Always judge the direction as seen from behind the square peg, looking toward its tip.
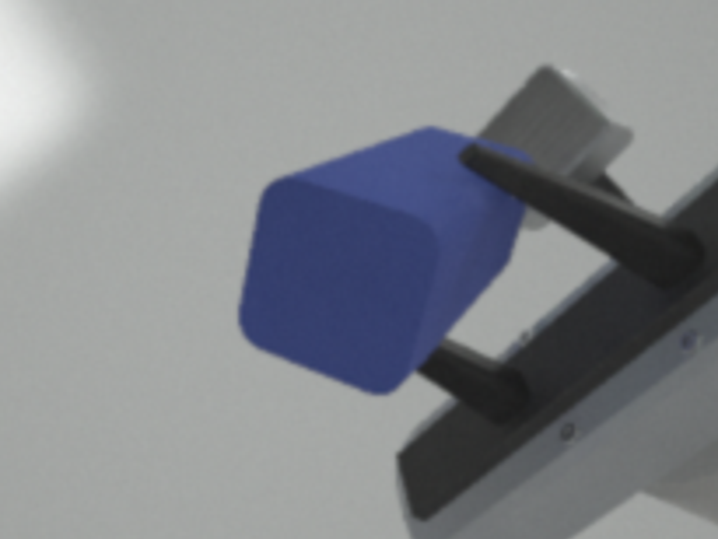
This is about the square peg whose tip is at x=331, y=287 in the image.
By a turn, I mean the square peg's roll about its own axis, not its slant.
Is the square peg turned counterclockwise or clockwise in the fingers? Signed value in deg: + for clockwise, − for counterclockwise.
28

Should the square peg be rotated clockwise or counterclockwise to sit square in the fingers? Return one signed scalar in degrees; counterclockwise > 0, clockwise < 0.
28
